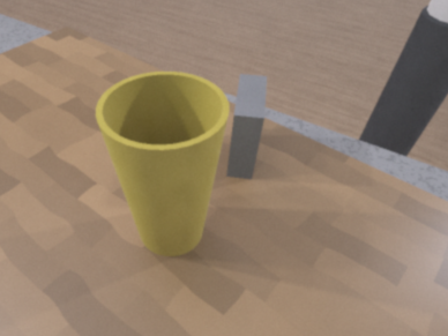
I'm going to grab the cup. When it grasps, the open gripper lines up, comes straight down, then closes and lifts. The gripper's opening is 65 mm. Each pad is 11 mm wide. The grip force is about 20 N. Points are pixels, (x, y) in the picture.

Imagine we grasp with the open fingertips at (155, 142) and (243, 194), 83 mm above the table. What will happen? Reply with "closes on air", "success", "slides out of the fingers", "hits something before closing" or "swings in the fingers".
success
